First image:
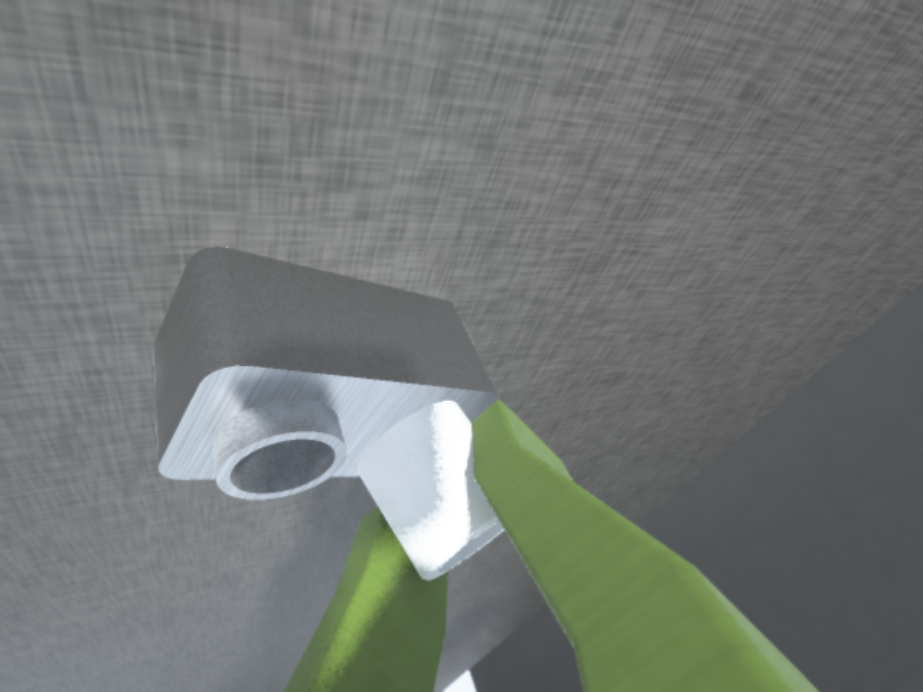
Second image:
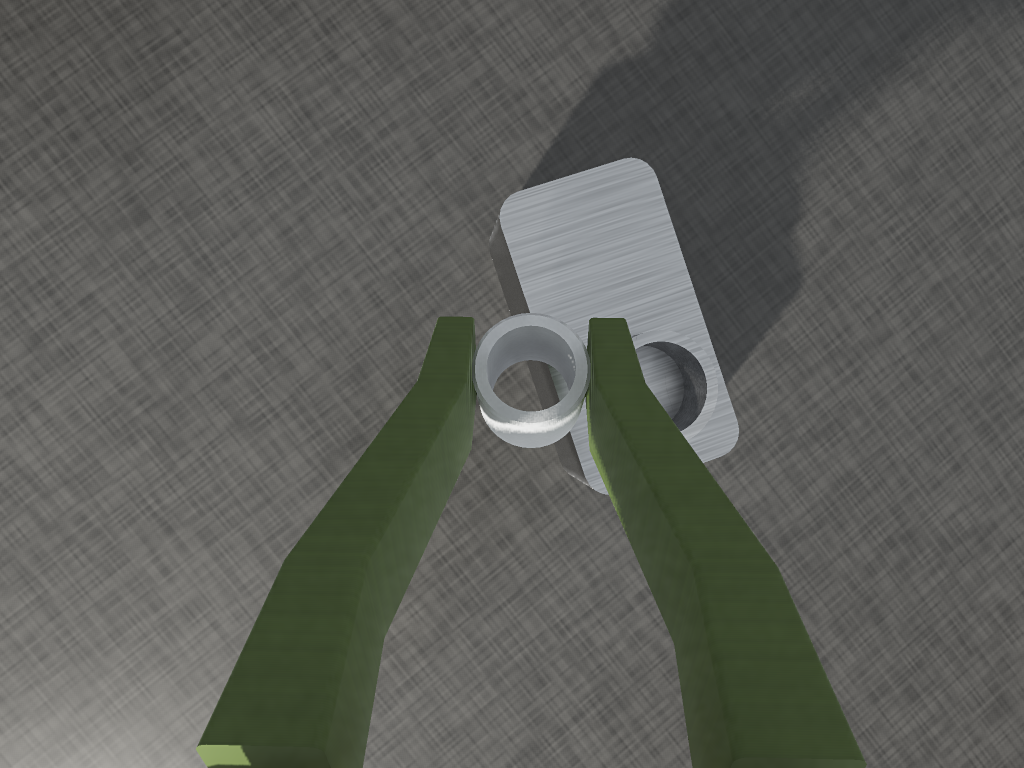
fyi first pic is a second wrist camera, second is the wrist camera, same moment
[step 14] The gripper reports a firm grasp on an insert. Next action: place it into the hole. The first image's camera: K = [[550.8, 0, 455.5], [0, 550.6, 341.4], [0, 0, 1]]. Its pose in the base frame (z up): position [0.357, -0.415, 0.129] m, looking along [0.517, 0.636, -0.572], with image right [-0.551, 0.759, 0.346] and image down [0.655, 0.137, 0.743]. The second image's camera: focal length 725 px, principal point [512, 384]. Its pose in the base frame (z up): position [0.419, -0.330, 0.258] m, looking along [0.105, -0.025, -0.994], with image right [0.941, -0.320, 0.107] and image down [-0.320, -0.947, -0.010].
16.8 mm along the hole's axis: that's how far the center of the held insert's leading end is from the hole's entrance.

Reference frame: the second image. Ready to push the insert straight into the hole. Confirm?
No. Tilt the insert's back end 7° to the right and 14° toward the bottom of the picture, pivoting on its leading end. Move the insert 41 mm to the right and 2 mm toward the top of the picture. Then guide it straight in.
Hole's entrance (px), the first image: [284, 467]
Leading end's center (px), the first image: [409, 439]
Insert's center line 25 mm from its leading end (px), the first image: [472, 533]
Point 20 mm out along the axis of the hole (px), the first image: [298, 537]
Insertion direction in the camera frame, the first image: [-0.35, -0.74, 0.57]
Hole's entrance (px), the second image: [661, 388]
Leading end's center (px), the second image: [530, 397]
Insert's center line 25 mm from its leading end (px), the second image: [531, 370]
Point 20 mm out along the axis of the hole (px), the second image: [685, 388]
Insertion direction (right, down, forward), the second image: [-0.11, 0.01, 0.99]
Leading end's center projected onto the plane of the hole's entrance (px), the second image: [523, 396]
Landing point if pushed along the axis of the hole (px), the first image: [389, 381]
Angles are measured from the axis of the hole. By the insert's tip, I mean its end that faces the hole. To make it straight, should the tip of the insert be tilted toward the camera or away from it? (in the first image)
The tip should be tilted 7° away from the camera.
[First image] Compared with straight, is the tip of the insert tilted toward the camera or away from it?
The tip is tilted 7° toward the camera.
